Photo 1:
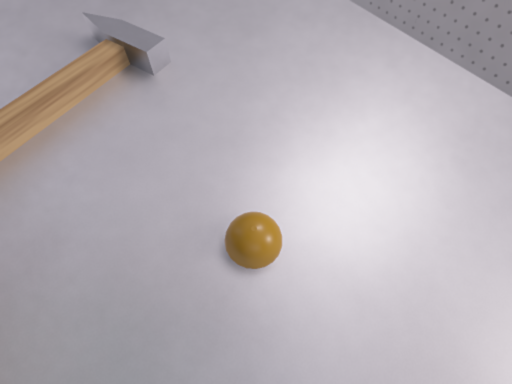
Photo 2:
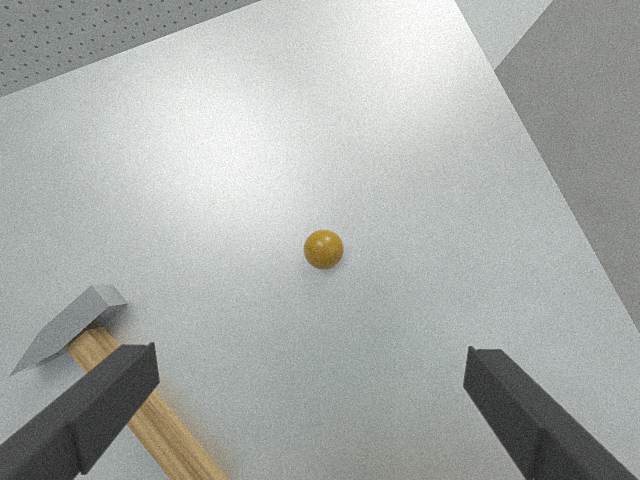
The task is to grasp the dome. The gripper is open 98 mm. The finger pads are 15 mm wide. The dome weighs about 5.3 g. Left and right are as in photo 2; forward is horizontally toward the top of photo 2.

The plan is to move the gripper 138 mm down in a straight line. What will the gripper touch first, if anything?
The table
